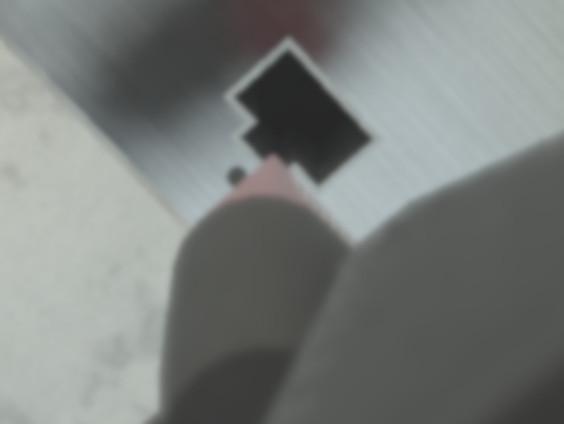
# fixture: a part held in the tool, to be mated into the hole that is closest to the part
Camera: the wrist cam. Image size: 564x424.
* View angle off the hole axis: 14°
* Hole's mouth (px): (303, 118)
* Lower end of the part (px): (293, 237)
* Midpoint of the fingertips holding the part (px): (307, 370)
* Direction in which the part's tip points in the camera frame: [0.08, -0.33, 0.94]

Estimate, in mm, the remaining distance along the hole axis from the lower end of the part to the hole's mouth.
Hard to tell when looking along the axis: roughly 27 to 43 mm. A side view would settle it.
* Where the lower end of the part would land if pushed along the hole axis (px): (292, 118)
